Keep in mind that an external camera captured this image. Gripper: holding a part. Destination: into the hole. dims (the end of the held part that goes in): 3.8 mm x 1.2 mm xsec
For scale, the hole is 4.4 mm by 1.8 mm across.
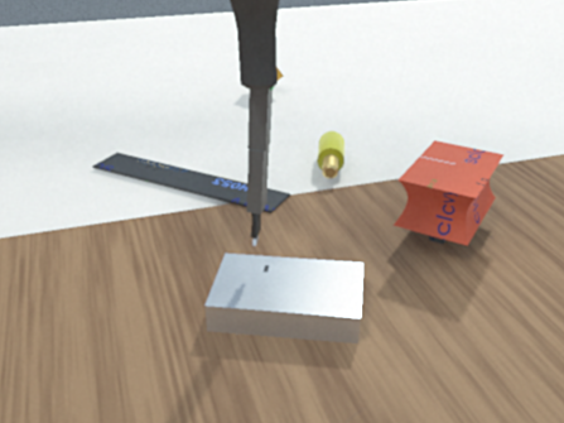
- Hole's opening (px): x=266, y=268
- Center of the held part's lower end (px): x=255, y=243
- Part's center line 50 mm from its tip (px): x=260, y=112
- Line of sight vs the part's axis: 57°
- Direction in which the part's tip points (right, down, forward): [-0.07, 0.84, 0.54]
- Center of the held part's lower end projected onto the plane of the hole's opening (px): x=256, y=267
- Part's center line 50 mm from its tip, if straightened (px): x=251, y=111
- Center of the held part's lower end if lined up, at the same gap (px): x=265, y=244
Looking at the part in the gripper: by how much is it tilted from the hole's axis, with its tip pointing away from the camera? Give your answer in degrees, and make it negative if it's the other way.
0
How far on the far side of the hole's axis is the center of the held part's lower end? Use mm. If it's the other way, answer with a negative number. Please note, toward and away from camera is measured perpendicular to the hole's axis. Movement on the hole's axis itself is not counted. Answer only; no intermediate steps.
0.8
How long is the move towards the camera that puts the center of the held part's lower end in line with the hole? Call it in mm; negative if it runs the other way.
0.8
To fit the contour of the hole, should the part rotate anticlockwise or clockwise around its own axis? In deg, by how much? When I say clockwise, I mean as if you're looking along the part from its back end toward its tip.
Can't tell exactly from this view: somewhere between 4° clockwise and 47° anticlockwise. I'd look again from closer, or from another side.
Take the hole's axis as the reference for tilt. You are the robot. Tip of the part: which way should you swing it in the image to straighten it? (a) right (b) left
a
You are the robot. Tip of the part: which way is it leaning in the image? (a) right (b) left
b
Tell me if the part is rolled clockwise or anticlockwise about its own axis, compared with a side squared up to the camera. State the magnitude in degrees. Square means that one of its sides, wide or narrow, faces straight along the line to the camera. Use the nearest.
Can't tell exactly from this view: probably between 22° clockwise and 28° anticlockwise. I'd look again from closer, or from another side.
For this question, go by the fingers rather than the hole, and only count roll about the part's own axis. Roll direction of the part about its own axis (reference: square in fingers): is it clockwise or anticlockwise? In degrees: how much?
Unclear from this view: somewhere between 54° clockwise and 3° clockwise. A closer look or another angle would help.
